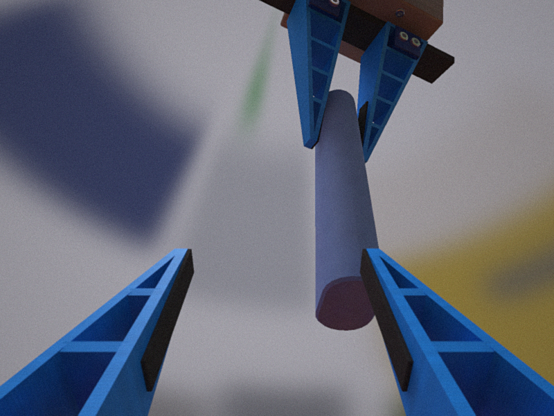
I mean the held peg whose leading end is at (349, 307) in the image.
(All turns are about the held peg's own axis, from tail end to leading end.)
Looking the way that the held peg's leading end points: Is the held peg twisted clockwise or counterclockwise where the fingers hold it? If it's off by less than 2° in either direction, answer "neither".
clockwise

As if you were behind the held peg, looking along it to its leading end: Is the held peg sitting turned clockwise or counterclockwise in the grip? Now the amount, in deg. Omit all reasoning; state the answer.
clockwise, 17°

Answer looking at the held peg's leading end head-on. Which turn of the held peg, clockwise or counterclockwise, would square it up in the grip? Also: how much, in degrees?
clockwise, 17°
